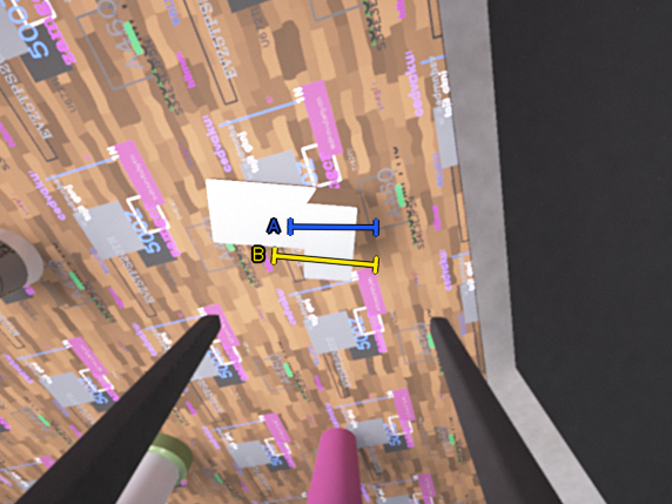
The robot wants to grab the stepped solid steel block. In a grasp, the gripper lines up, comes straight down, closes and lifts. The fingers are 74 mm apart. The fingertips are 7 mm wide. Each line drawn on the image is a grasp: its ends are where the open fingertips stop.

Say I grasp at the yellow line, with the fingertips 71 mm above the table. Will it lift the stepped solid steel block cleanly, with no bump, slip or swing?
No
